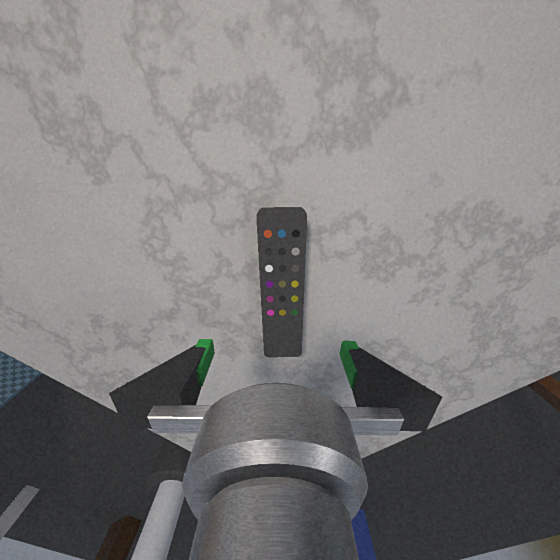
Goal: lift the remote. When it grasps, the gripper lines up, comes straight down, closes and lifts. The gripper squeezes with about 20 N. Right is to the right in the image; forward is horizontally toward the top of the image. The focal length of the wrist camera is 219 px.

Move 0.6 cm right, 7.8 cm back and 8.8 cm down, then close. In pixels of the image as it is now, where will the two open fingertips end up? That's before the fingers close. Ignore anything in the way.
(248, 345) and (318, 346)

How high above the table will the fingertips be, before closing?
0.7 cm

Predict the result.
It's held firmly, and lifts cleanly.
